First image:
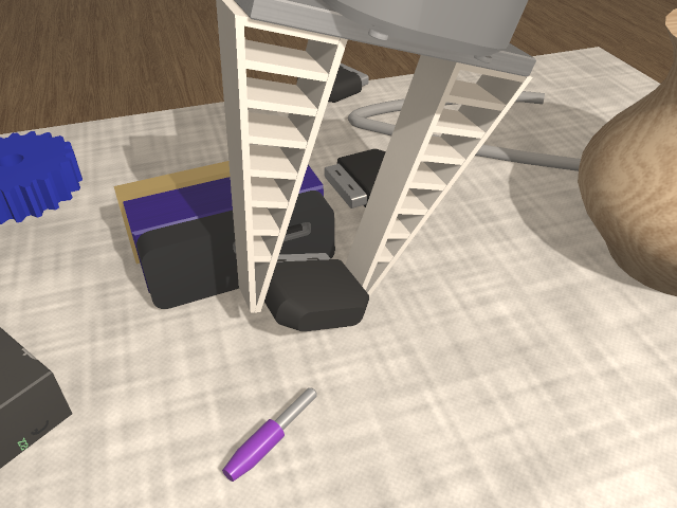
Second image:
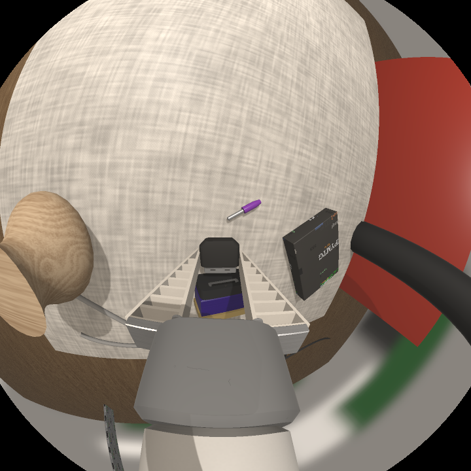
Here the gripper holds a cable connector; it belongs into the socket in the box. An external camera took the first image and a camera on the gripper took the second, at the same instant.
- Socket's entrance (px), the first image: [272, 237]
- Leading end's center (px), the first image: [290, 260]
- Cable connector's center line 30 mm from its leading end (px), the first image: [326, 311]
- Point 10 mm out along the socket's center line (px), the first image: [281, 253]
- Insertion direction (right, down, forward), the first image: [-0.40, -0.59, 0.70]
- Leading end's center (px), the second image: [220, 271]
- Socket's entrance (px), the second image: [223, 282]
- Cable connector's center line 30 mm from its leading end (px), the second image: [219, 243]
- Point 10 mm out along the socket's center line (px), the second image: [224, 274]
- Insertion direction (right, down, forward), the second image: [-0.08, 0.93, 0.35]
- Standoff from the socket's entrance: 11.3 mm
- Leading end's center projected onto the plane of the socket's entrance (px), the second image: [219, 280]
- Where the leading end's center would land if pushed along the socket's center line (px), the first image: [280, 243]

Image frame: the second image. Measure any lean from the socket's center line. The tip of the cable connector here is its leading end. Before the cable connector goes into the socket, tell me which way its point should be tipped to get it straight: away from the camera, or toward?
Toward

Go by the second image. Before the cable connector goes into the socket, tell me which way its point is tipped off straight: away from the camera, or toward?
Away

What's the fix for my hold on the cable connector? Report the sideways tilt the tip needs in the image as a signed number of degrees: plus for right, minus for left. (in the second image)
-4°

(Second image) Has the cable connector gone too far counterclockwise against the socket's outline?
No

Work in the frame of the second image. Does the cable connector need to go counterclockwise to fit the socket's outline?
Yes

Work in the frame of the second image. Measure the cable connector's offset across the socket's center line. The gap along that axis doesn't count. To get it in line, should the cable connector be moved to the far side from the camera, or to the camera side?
To the camera side, 2.4 mm.

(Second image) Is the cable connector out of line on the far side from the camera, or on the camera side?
On the far side from the camera, 2.4 mm.

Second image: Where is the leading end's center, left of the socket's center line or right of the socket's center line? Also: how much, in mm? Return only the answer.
Left, 4.0 mm

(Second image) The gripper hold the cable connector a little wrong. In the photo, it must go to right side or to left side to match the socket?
Right side

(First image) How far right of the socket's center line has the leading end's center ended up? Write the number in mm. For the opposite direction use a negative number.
1.6

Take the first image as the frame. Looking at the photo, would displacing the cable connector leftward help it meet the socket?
Yes
